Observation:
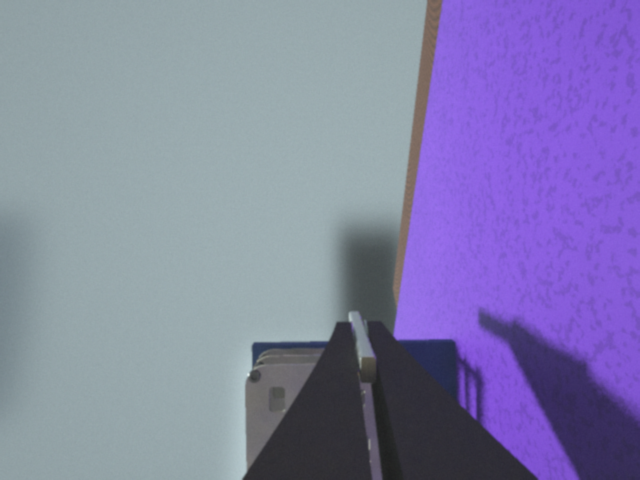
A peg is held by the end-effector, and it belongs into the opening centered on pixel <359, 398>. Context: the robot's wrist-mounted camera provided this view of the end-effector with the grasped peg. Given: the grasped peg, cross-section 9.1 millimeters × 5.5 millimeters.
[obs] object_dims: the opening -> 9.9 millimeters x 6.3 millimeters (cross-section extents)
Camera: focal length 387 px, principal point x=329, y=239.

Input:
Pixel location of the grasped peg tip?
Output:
x=354, y=319

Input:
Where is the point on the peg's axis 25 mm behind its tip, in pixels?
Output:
x=357, y=330

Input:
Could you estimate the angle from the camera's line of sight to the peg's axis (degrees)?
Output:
12

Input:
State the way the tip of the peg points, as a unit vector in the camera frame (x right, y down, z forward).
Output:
[0.00, 0.00, 1.00]

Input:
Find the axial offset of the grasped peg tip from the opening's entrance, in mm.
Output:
1

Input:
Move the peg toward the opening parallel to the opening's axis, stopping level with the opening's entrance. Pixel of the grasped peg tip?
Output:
x=354, y=319

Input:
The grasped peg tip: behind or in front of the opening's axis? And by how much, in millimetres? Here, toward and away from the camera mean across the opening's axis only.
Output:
43 mm in front

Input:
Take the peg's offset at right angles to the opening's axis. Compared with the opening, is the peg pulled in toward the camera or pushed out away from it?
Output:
Pulled in
